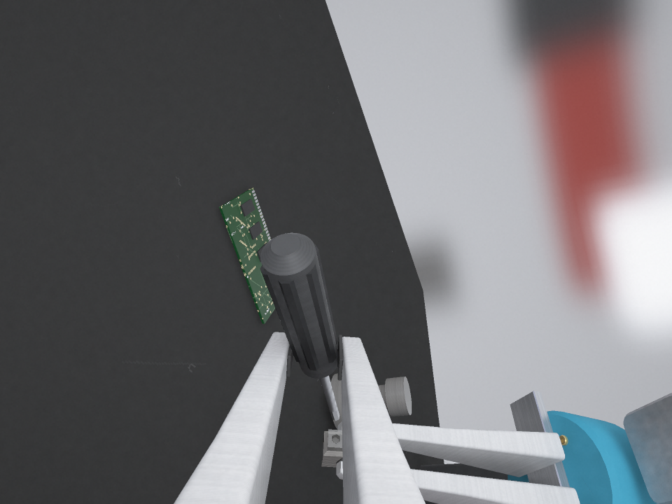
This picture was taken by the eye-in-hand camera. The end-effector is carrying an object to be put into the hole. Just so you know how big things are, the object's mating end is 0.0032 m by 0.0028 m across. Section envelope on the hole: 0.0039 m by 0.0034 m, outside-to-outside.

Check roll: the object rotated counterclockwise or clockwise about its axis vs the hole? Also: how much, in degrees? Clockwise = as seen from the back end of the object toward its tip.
Unclear from this view: somewhere between 21.0 degrees clockwise and 11.0 degrees counterclockwise. A closer look or another angle would help.
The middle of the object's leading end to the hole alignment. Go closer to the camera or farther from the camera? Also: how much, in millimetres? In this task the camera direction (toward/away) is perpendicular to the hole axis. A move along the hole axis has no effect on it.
Closer, 1.1 mm
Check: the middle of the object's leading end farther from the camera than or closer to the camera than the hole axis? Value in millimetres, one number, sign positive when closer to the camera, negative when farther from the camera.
-1.1
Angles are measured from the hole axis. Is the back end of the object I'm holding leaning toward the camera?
Yes.
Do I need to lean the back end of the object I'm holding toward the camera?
No.
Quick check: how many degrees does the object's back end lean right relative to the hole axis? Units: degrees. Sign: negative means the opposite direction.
-9.6
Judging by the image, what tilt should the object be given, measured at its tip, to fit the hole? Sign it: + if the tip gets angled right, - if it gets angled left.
-9.6°
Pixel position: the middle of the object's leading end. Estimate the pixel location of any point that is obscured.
(335, 417)
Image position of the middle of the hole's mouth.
(335, 438)
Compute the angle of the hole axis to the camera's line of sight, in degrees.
19.2 degrees
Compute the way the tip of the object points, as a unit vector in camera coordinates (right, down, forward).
[0.10, 0.65, 0.75]
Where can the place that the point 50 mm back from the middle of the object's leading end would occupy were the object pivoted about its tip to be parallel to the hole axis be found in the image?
(347, 355)
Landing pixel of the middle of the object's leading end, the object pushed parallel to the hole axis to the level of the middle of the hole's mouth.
(332, 435)
